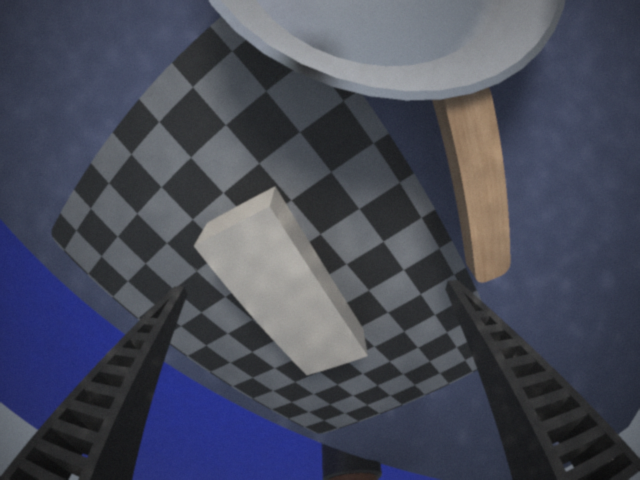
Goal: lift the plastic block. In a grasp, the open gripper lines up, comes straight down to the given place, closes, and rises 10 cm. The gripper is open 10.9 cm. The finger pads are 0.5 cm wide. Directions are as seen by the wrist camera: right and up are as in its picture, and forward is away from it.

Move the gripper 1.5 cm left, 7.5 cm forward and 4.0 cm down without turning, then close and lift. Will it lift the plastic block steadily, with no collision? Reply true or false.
true
